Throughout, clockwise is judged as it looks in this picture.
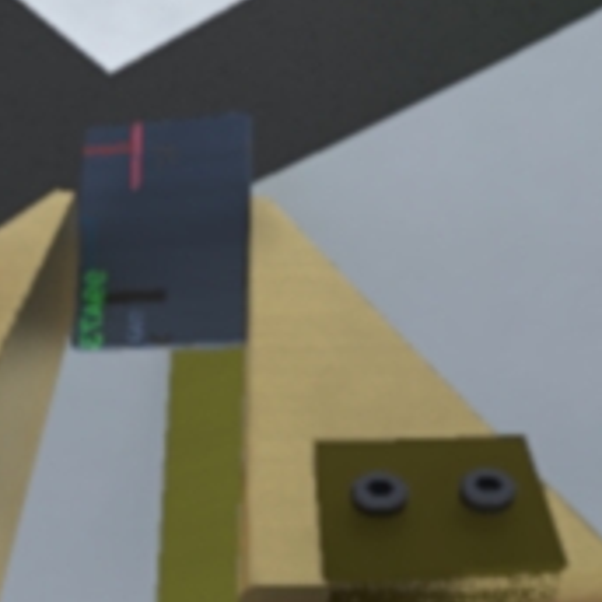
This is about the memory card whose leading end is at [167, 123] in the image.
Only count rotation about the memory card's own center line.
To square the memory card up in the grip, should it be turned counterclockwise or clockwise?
clockwise
